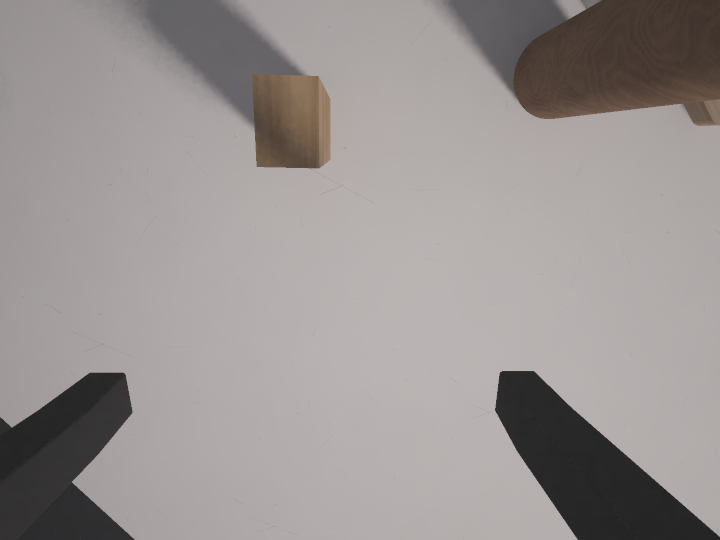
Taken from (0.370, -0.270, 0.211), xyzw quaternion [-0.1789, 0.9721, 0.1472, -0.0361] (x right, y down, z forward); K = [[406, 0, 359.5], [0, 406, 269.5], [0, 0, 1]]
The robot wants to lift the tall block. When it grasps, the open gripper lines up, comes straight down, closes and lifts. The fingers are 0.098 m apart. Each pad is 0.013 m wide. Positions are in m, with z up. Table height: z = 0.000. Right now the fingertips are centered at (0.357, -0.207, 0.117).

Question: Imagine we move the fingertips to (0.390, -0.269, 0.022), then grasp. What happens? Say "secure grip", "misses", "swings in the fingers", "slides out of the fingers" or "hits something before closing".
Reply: secure grip
